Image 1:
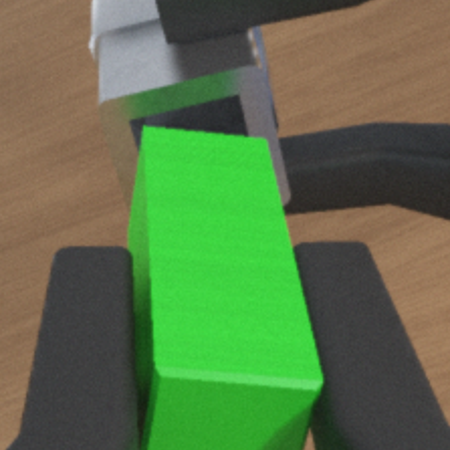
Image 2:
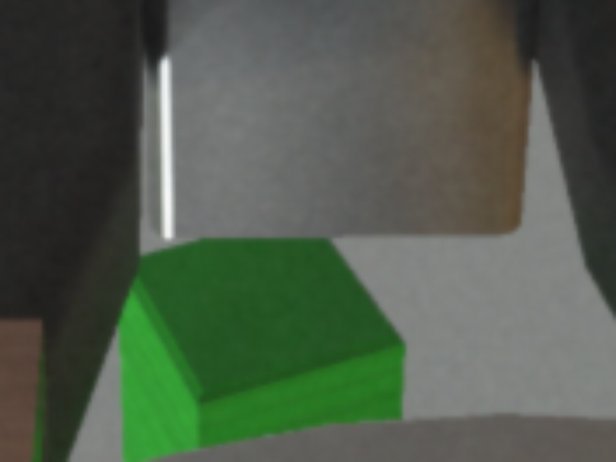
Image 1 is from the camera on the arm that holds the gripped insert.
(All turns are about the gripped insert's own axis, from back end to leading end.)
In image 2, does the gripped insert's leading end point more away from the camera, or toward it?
toward
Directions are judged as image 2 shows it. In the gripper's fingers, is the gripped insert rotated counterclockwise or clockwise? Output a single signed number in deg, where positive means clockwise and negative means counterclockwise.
-8.1
